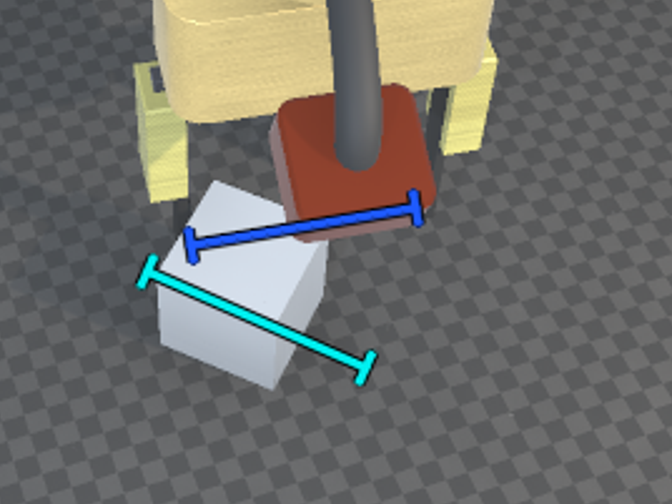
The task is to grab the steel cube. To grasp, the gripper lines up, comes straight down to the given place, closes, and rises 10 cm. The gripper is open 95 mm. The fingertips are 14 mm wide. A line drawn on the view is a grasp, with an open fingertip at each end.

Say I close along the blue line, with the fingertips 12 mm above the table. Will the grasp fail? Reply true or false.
true
